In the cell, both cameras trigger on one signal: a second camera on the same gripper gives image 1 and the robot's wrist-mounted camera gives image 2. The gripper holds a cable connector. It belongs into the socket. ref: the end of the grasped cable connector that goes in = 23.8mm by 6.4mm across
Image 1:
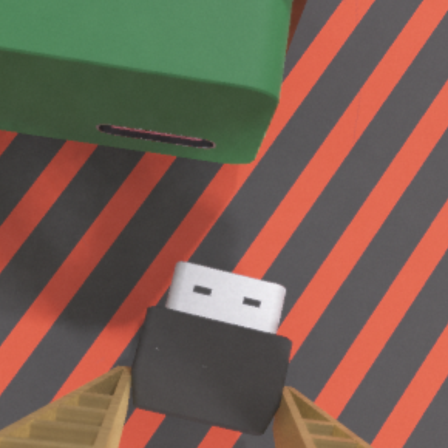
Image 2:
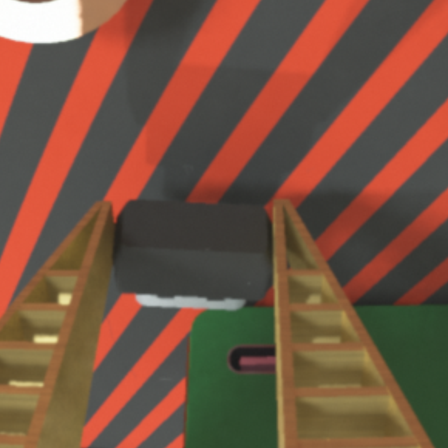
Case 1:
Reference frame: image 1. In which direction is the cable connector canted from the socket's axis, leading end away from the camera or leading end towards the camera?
away

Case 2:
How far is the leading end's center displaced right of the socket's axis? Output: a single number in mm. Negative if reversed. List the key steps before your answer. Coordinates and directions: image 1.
Leading end at (231, 276), socket at (156, 136)
Gap along the axis ≈ 27.4 mm
Pushed straight in, it lands at (247, 151)
Its miss has a component of 92.5 px right
Scale that way ≈ 4.67 px/mm
Offset = 92.5 / 4.67 = 19.8 mm
Answer: 19.8

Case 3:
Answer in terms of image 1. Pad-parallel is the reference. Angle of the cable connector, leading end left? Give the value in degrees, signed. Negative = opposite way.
-6

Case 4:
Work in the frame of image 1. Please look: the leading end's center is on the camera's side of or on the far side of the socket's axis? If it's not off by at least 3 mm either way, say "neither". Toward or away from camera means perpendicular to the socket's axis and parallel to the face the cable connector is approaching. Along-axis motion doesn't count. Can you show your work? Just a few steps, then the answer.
Image 1: leading end at (231, 276), socket at (156, 136)
Image 2: leading end at (190, 294), socket at (279, 359)
Let g be the gap along the axis, d the offset away from image 1's camera, and s the offset to the right in image 1
s ≈ 19.8 mm
In image 1 it looks 26.5 mm out along the axis: 0.97 g + 0.25 d - 0.01 s = 26.5
In image 2 it looks 13.0 mm out along the axis: 0.48 g + 0.88 d - 0.05 s = 13.0
Solving: g = 27.3 mm, d = 1.0 mm
Answer: neither

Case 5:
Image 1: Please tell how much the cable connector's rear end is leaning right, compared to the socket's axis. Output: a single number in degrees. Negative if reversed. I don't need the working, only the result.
-6

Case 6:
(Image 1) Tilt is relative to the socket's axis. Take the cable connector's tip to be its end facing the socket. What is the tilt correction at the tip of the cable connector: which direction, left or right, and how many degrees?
Left, 6°
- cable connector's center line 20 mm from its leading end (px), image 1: (209, 368)
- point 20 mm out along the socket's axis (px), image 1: (142, 228)
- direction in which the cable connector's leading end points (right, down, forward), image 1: [0.21, -0.93, 0.31]
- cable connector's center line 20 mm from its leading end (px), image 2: (193, 252)
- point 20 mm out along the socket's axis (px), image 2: (281, 316)
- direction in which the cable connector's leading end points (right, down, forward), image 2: [-0.09, 0.48, 0.87]
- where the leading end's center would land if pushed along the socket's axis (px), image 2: (198, 355)

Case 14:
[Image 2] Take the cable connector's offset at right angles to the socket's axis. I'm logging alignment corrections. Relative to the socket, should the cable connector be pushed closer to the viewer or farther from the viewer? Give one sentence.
It should be pushed closer to the viewer.

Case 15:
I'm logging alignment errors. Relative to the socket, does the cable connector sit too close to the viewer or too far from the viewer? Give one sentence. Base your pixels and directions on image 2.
It sits too far from the viewer.
